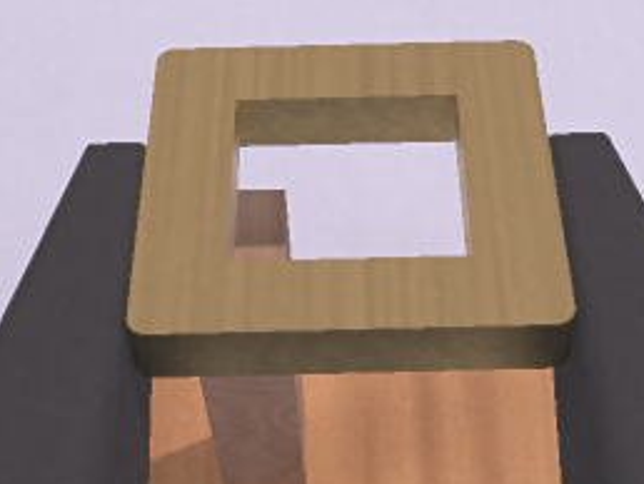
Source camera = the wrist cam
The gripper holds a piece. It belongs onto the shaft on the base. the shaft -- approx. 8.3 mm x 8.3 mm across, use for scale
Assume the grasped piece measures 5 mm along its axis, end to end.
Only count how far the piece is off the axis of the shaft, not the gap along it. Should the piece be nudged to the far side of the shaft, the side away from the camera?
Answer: Yes
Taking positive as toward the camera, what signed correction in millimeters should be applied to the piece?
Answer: -8 mm
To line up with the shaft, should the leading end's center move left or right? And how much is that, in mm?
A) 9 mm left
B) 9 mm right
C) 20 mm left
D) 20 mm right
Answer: A
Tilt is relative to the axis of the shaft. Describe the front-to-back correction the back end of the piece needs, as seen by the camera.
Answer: Leaning toward the camera
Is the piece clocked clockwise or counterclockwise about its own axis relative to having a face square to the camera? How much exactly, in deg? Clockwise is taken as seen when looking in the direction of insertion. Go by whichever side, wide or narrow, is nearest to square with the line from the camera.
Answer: 0 degrees
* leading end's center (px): [349, 220]
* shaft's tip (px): [232, 234]
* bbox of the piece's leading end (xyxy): [132, 86, 572, 381]
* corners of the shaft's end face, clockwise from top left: [182, 191], [285, 189], [285, 280], [178, 282]
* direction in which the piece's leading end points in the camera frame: [0.02, 0.73, 0.69]
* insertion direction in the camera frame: [0.01, 0.53, 0.85]
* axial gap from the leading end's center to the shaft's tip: 14 mm
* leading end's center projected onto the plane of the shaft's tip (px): [351, 309]
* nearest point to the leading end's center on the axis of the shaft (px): [219, 141]
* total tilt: 15 degrees
